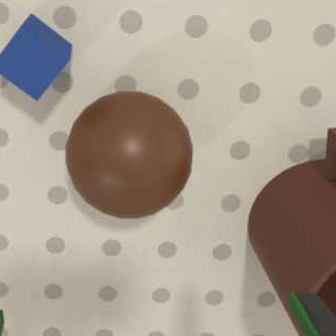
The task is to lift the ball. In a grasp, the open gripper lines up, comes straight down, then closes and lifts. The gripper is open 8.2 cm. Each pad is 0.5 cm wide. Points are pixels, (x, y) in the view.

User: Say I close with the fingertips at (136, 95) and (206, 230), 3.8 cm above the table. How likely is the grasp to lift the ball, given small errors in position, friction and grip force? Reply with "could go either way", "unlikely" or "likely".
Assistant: unlikely
